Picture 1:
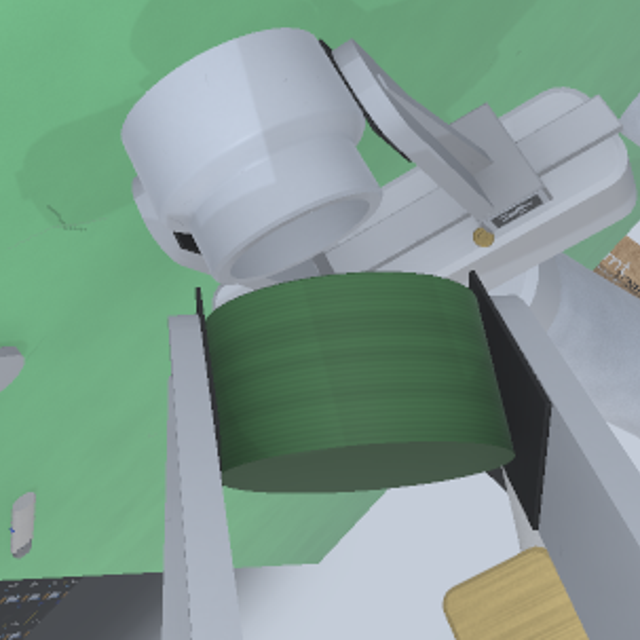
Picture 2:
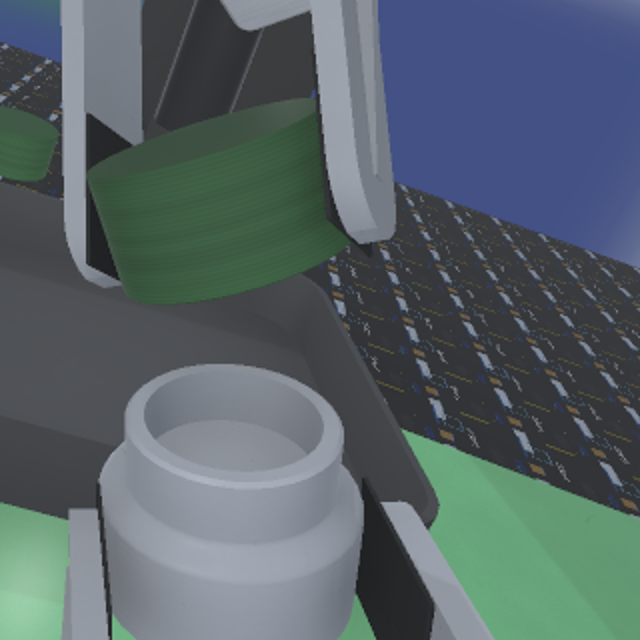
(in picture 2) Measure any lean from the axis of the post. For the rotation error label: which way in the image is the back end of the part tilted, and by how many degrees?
Left, 19°
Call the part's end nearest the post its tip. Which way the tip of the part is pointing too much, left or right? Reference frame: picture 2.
It points too much to the right.
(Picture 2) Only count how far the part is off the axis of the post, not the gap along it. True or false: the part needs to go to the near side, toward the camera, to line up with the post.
True
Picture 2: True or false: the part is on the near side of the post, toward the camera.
False
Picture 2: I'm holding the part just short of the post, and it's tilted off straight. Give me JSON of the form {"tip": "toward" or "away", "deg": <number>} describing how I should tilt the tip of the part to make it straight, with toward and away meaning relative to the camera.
{"tip": "away", "deg": 8}
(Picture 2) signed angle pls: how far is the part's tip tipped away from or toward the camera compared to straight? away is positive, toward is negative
-8°
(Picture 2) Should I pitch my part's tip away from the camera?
Yes.
